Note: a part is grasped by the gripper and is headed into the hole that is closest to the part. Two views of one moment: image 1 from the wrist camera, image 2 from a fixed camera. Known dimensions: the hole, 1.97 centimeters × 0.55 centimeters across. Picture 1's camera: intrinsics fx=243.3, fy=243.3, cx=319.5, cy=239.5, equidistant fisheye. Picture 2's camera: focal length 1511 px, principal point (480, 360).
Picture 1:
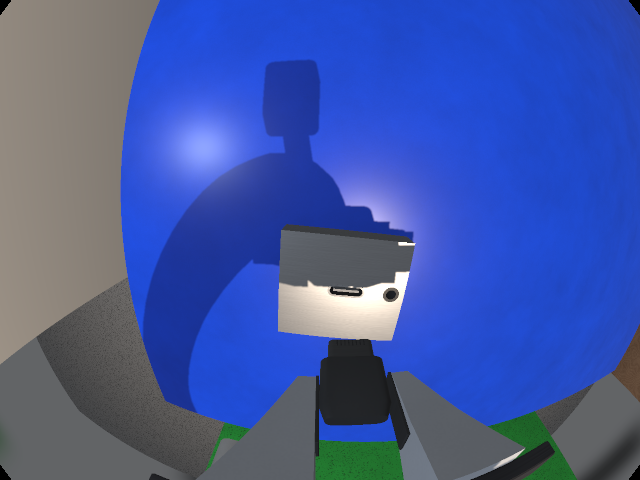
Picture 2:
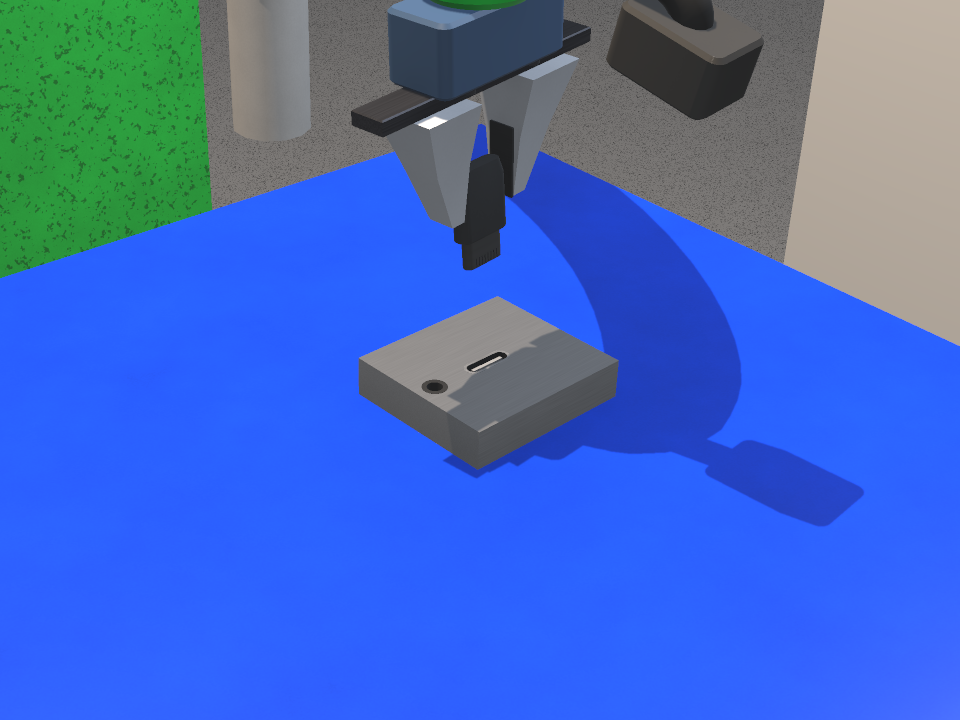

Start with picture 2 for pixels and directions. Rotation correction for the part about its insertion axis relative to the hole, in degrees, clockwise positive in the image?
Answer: +5

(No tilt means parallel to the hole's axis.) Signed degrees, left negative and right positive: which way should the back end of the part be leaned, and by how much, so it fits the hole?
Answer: +5°

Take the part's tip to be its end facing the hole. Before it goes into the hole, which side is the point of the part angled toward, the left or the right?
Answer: It's angled toward the right.

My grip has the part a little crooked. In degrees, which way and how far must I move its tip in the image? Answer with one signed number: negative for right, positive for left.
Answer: 5°

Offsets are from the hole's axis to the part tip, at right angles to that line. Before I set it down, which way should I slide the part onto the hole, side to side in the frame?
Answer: Right

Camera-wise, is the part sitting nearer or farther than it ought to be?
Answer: farther

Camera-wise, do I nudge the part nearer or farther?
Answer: nearer

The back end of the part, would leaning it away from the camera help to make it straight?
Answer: No
